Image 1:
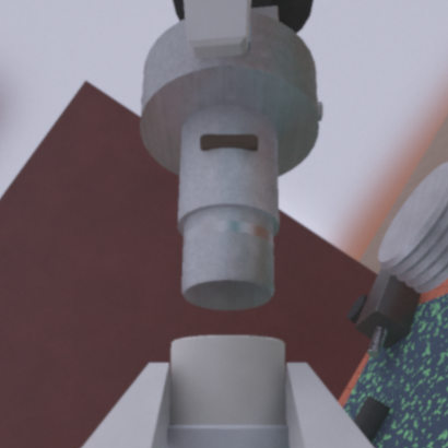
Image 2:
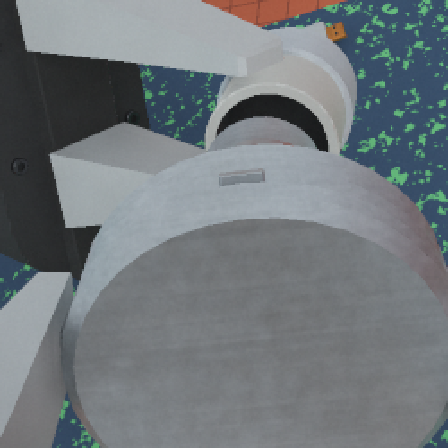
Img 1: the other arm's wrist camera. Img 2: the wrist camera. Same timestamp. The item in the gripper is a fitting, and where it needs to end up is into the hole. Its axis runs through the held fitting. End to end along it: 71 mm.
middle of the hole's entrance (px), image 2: (271, 148)
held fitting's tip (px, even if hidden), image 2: (262, 171)
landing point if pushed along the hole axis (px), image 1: (227, 342)
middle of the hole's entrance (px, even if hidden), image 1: (227, 342)

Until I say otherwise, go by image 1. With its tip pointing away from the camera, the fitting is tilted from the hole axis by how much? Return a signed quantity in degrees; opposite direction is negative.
-8

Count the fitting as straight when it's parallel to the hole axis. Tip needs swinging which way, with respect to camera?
Away from the camera.
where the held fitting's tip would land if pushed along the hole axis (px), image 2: (271, 148)
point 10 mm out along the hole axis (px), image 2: (264, 166)
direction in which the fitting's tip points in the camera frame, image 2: [0.01, -0.40, 0.92]
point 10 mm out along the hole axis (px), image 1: (227, 305)

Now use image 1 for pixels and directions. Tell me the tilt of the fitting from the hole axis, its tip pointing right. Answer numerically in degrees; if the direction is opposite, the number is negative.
-1
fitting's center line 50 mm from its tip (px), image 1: (229, 137)
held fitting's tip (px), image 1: (227, 296)

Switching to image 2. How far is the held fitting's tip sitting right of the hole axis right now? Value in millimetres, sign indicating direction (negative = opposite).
0
